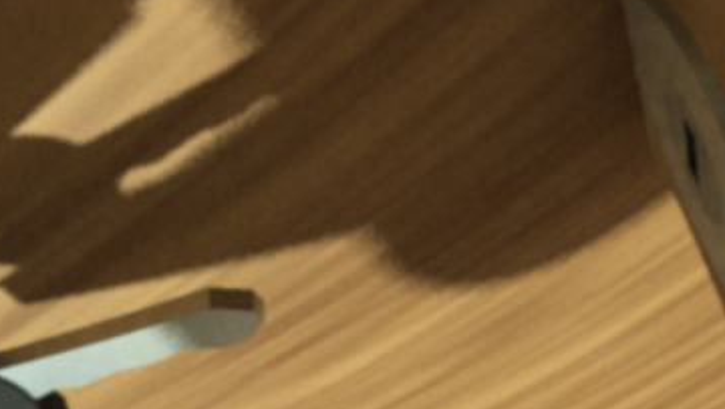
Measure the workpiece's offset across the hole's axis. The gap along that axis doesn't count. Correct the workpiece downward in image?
Yes

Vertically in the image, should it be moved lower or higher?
Lower

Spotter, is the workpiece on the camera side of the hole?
Yes

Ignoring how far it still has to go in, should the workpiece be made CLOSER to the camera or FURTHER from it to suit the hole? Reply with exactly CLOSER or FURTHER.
FURTHER

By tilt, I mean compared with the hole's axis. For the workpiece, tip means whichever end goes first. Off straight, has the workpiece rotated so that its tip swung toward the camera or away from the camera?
Toward the camera

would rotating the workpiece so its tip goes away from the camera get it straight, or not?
yes

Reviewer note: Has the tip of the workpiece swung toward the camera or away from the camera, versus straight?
The tip has swung 5° toward the camera.
